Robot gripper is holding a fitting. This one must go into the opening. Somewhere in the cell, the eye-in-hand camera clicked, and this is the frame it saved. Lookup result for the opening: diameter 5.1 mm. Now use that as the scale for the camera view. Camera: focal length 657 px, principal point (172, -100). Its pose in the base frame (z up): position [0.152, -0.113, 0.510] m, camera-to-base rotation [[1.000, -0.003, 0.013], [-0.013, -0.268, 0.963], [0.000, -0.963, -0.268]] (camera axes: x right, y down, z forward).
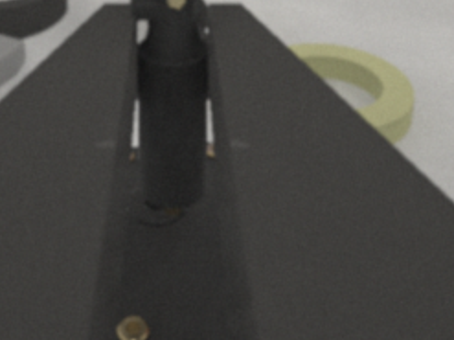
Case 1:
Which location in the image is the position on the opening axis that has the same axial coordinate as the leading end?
(157, 192)
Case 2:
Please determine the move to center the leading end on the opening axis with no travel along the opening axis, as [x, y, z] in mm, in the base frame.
[-2.9, 5.0, 0.0]
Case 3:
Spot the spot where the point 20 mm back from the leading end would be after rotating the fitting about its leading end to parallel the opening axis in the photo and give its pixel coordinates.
(172, 114)
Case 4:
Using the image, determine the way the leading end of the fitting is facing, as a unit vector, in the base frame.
[0.00, 0.00, -1.00]
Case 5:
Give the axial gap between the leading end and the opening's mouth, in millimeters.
2
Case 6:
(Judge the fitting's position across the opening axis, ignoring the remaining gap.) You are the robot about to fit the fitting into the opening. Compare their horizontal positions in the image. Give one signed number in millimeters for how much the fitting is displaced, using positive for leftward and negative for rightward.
-3 mm
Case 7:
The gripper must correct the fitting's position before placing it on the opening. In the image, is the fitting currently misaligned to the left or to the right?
To the right
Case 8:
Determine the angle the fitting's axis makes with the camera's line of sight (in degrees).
49
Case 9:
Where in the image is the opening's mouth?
(157, 199)
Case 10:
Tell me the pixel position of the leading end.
(172, 210)
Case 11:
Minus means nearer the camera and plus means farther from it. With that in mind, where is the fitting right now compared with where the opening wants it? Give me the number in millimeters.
-5 mm
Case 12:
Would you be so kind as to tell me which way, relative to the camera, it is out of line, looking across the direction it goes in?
Toward the camera
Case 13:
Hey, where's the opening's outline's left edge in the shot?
(143, 199)
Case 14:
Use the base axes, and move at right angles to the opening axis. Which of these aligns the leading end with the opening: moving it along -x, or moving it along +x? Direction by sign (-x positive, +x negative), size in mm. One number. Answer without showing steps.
3
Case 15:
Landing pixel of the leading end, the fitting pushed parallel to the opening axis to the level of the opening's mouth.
(172, 219)
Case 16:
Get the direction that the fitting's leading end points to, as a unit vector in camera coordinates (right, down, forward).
[0.00, 0.96, 0.27]
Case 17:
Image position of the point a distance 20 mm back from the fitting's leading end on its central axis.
(172, 114)
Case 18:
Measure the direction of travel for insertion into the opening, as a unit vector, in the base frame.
[0.00, 0.00, -1.00]
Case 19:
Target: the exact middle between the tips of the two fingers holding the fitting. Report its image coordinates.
(172, 38)
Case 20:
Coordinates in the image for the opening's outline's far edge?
(157, 190)
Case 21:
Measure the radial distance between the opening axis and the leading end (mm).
6
